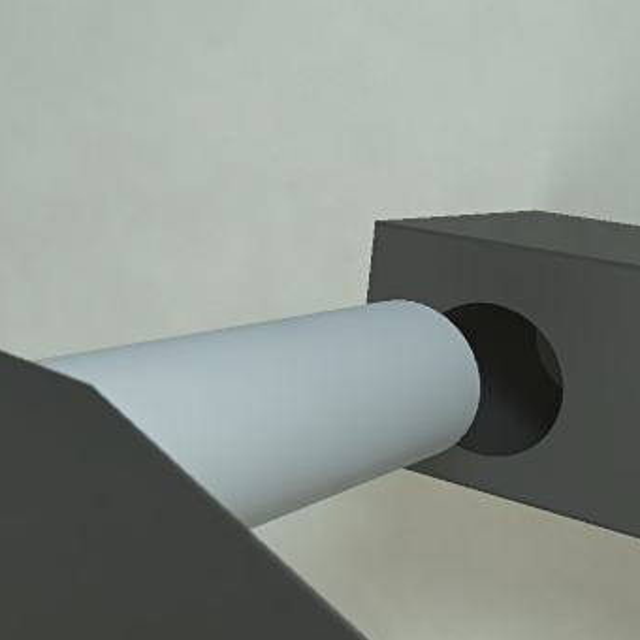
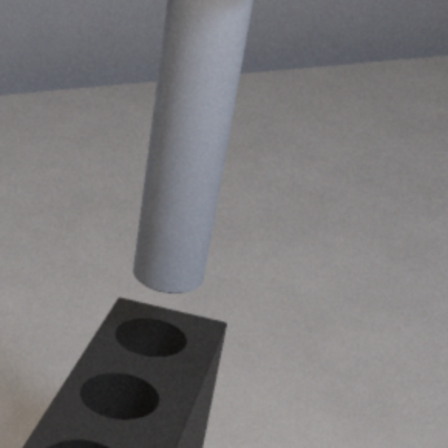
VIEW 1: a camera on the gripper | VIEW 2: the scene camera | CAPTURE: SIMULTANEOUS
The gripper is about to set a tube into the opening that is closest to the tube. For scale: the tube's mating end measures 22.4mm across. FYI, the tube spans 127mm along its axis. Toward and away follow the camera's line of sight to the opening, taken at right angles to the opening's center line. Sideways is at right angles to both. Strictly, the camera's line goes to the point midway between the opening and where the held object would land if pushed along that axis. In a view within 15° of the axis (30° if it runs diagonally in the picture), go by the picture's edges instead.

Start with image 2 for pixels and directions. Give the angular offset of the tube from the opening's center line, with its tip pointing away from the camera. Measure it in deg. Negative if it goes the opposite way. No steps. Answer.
0.3

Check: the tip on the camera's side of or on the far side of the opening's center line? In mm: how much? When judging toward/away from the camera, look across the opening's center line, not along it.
Far side, 4 mm

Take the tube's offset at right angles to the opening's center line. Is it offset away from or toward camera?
Away

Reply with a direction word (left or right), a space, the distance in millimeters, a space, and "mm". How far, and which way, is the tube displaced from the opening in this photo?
right 3 mm

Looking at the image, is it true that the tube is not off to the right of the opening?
No
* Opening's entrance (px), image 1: (485, 379)
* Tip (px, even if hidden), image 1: (406, 377)
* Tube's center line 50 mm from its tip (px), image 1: (223, 428)
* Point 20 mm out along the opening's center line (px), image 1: (432, 396)
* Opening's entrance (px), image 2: (151, 337)
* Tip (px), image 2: (167, 277)
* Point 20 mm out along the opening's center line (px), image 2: (158, 283)
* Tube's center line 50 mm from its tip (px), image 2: (191, 123)
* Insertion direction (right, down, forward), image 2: [-0.09, 0.81, 0.57]
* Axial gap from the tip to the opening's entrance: 21 mm
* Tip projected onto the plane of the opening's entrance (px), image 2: (159, 332)
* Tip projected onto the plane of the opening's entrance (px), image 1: (462, 361)
